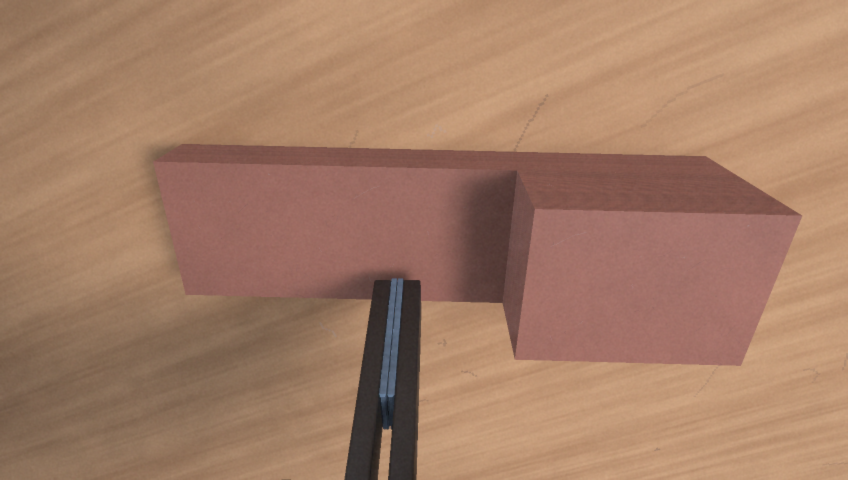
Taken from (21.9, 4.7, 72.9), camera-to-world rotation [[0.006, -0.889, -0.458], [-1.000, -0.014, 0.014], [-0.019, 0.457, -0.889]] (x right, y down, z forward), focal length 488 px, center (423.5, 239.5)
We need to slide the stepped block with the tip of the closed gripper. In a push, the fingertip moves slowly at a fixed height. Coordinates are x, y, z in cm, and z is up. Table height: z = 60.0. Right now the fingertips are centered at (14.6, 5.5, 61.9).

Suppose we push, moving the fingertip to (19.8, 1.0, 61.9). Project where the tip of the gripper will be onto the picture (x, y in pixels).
(602, 96)

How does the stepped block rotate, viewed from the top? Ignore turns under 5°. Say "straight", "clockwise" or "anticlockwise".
clockwise
